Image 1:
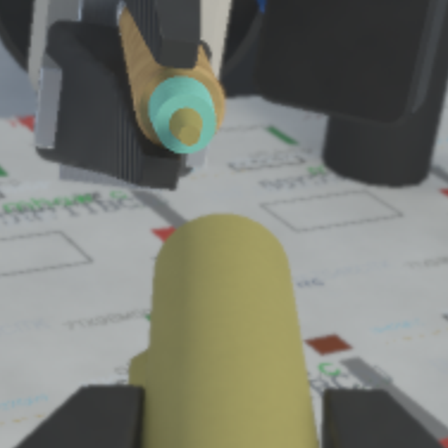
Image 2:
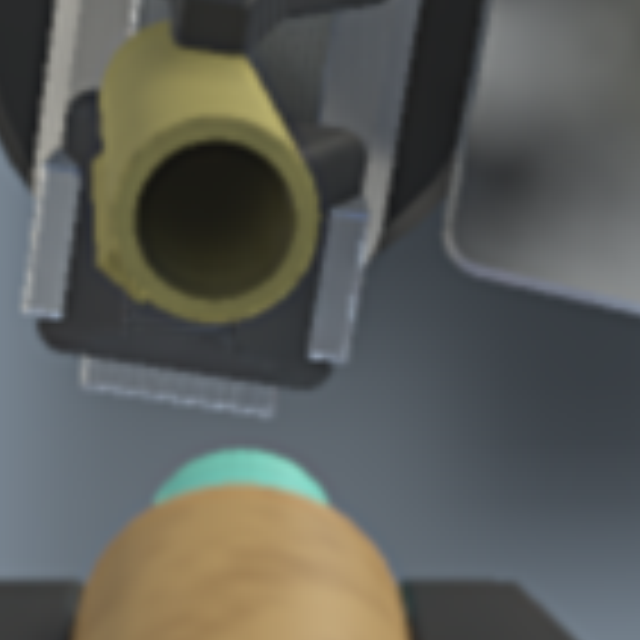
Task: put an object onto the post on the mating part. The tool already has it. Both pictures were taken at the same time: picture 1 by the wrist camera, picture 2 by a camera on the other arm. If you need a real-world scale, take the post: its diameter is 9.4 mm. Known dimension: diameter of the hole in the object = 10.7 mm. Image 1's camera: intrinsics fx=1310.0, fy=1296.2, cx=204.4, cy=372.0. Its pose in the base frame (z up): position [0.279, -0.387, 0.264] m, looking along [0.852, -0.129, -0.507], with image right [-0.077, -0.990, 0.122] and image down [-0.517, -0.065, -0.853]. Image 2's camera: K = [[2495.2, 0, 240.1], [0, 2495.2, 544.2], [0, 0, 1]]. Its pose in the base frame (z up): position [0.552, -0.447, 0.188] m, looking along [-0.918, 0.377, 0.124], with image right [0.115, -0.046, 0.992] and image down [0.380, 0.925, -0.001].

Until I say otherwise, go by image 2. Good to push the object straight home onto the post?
No. Swing the object's back end 4 degrees right and 4 degrees to the near side, pivoting on its leading end. Move the object 1.6 mm right and 0.6 mm to the near side. Then push it straight on.
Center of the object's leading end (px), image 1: (221, 275)
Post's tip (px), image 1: (189, 135)
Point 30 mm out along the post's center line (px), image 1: (210, 200)
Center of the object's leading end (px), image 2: (215, 220)
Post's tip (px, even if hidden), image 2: (240, 488)
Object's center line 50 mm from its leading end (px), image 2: (182, 111)
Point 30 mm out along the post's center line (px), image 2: (240, 302)
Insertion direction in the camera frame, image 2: [0.00, 0.38, -0.93]
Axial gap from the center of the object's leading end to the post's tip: 50.5 mm
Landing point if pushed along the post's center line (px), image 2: (205, 500)
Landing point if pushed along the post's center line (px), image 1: (183, 146)

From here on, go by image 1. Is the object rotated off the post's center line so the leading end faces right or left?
Right

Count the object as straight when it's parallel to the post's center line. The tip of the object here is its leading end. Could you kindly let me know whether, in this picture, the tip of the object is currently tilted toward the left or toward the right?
The tip is tilted toward the right.
